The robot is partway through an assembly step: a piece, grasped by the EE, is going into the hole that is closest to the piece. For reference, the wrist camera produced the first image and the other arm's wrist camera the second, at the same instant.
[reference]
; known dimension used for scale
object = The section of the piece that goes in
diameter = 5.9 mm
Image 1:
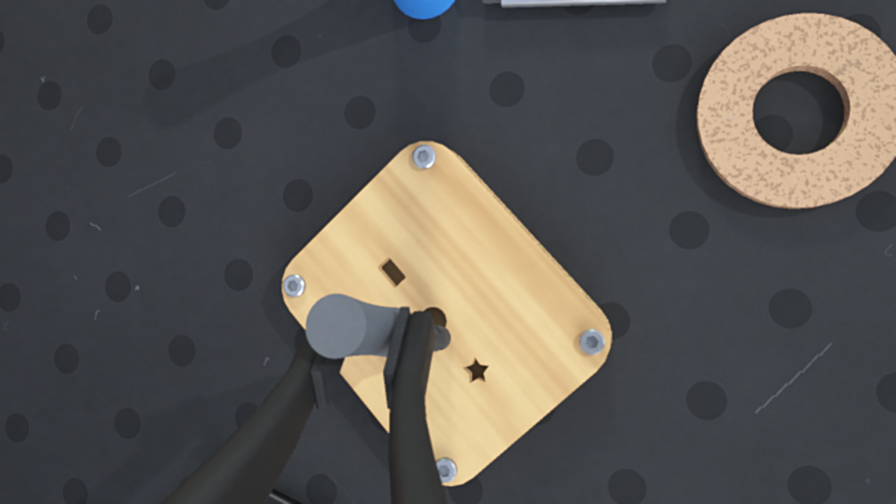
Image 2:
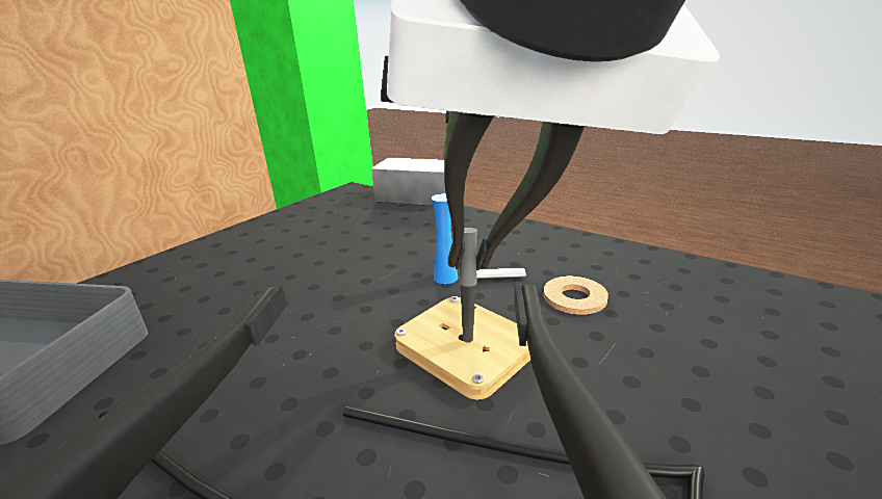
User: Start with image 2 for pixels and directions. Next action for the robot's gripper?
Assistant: Tilt the piece's rear end 7° towards the camera, pivoting on its leading end. Move the piece 2.2 mm left and 3.7 mm away from the camera. Then slide it straight in.
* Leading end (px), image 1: [439, 337]
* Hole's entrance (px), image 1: [433, 320]
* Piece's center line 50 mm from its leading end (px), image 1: [368, 329]
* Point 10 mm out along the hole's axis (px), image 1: [420, 324]
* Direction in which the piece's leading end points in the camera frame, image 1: [0.23, 0.14, 0.96]
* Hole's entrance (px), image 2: [464, 337]
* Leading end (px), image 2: [467, 339]
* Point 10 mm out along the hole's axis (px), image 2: [463, 323]
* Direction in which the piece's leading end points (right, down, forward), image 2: [0.02, 0.95, 0.33]
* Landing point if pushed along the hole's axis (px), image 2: [467, 341]
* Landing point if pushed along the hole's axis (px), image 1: [440, 337]

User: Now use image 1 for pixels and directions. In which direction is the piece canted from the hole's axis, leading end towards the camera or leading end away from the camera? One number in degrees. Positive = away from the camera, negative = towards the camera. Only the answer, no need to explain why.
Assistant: 4
